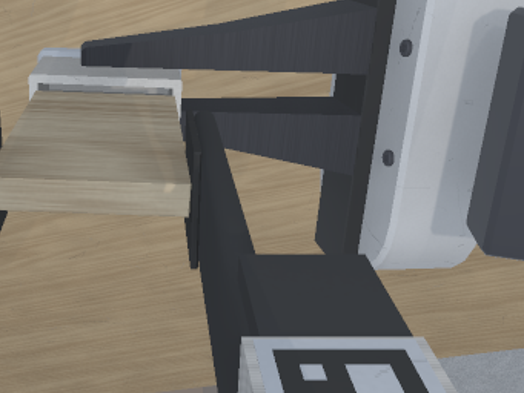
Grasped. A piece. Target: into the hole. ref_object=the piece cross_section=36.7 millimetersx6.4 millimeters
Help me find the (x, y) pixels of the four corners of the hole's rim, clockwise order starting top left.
[37, 83], [173, 88], [171, 115], [37, 110]
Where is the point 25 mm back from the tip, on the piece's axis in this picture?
[99, 133]
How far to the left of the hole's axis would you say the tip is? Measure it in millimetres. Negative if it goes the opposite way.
-0.3
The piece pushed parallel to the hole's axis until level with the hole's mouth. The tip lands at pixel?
[107, 91]
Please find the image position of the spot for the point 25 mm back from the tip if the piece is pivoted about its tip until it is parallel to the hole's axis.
[99, 133]
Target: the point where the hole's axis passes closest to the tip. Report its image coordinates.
[102, 113]
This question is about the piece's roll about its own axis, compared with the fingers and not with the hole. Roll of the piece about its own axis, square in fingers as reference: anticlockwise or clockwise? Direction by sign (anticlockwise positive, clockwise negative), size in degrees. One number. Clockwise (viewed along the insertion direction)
-2.2
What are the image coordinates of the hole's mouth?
[105, 99]
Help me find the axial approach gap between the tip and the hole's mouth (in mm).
14.3
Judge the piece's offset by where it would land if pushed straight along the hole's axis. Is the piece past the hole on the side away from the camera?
No
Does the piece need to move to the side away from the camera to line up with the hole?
Yes
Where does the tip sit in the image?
[105, 104]
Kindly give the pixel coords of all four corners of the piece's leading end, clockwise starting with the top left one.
[35, 90], [174, 95], [173, 118], [36, 113]
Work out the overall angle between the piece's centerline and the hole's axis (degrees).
0.1
